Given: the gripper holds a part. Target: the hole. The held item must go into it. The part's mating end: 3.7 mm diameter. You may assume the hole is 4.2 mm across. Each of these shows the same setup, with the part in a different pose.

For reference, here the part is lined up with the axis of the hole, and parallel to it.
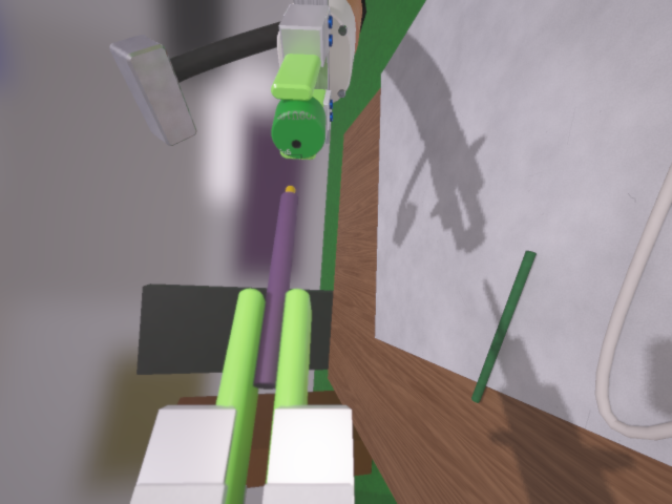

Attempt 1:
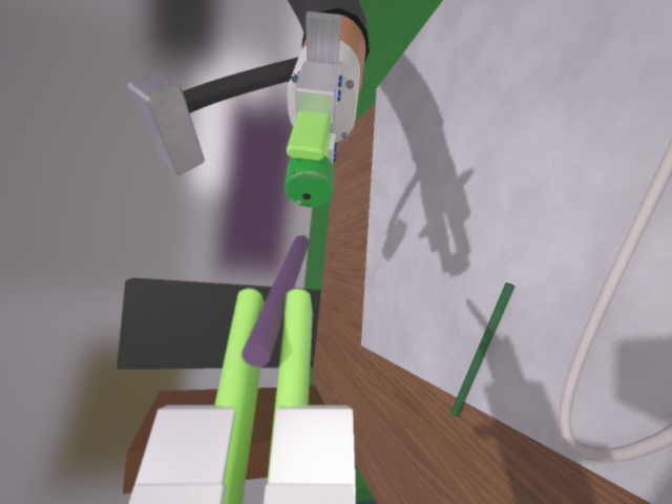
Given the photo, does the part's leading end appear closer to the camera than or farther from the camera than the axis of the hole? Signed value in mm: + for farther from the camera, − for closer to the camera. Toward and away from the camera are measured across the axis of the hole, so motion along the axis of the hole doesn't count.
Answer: -1.1

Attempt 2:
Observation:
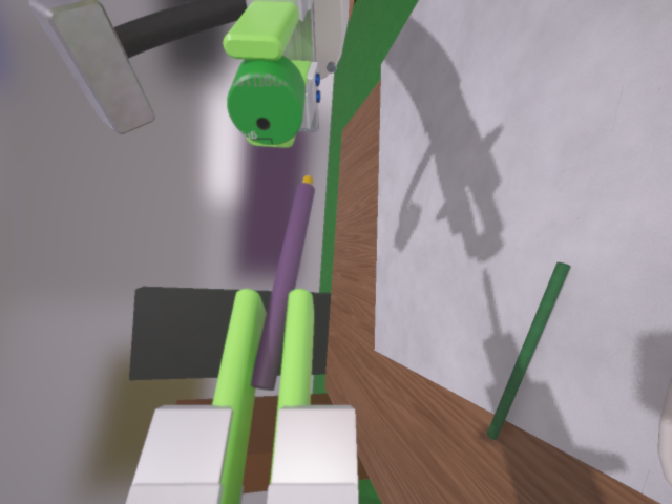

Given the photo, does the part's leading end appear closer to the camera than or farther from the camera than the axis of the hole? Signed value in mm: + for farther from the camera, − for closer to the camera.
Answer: 18.0
